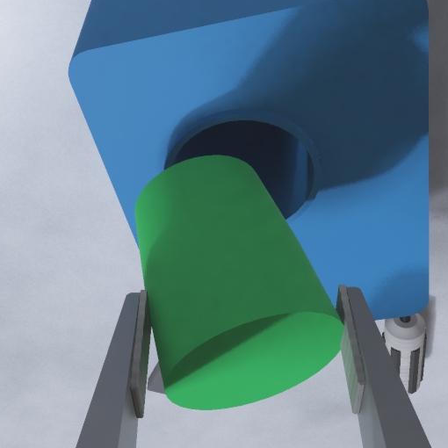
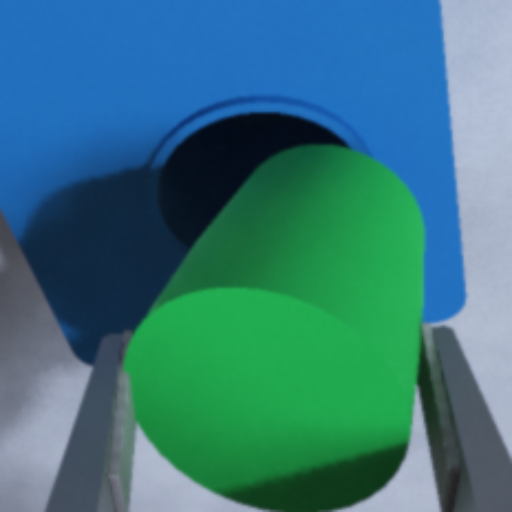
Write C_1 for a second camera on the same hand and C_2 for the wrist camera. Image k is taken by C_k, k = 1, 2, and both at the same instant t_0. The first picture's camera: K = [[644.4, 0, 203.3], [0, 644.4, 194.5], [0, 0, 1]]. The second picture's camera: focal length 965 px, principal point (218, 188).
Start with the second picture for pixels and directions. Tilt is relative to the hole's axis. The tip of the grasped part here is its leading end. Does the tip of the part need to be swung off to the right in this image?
No.

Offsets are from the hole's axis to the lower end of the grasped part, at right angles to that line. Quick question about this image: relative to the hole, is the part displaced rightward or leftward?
It's displaced rightward.

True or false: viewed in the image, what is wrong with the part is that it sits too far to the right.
True

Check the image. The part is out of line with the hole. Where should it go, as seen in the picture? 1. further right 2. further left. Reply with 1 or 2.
2

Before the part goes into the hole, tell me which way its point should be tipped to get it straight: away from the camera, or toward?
Toward
